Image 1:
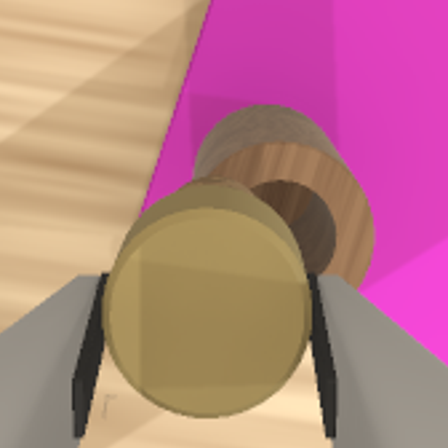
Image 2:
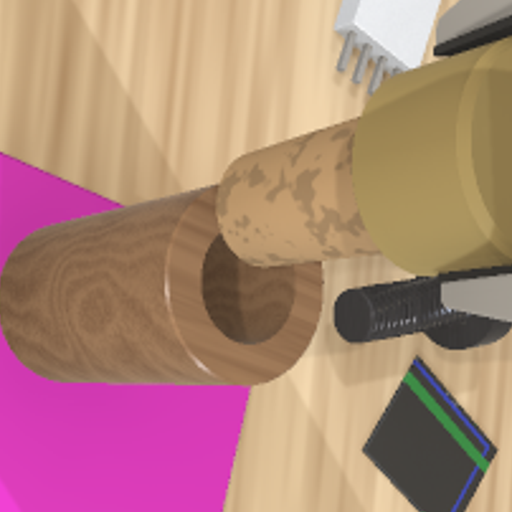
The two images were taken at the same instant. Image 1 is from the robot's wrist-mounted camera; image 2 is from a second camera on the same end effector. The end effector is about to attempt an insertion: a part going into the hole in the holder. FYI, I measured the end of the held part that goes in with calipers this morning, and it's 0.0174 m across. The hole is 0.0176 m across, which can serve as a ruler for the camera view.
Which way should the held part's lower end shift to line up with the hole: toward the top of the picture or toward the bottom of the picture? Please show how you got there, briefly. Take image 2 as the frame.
Tip at x=261, y=209, hole at x=249, y=283
Gap along the axis ≈ 1.2 mm
Pushed straight in, it lands at x=255, y=210
Its miss has a component of 71.0 px toward the top of the picture
Scale that way ≈ 6.98 px/mm
Offset = 71.0 / 6.98 = 10.2 mm
=> down

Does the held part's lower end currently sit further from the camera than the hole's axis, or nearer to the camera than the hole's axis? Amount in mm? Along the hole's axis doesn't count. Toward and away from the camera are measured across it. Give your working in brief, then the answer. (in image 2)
Image 2: tip at x=261, y=209, hole at x=249, y=283
Image 1: tip at x=213, y=228, hole at x=280, y=236
Let g be the gap along the axis, d the offset away from image 2's camera, and s the offset downward in image 2
s ≈ -10.2 mm
In image 2 it looks 2.6 mm out along the axis: 0.65 g + 0.76 d + 0.04 s = 2.6
In image 1 it looks -3.5 mm out along the axis: 0.23 g - 0.97 d + 0.1 s = -3.5
Solving: g = 1.3 mm, d = 2.9 mm
=> further, 2.9 mm

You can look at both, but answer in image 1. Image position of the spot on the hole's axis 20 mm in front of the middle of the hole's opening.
x=288, y=270

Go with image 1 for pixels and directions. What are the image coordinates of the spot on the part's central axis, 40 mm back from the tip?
x=207, y=304

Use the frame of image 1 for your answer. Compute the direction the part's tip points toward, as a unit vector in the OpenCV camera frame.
[0.00, -0.02, 1.00]

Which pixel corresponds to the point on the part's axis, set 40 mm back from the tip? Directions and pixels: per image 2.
x=505, y=157

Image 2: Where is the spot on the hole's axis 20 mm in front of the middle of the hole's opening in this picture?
x=353, y=272

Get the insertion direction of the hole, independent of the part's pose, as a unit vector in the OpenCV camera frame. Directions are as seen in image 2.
[-0.49, -0.03, 0.87]

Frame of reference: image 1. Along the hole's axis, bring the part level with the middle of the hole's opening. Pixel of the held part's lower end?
x=213, y=227

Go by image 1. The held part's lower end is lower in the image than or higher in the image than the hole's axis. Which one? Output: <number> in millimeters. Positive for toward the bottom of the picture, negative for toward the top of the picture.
-1.5

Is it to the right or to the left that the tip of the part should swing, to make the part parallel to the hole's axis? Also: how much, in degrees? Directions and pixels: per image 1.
left, 1°
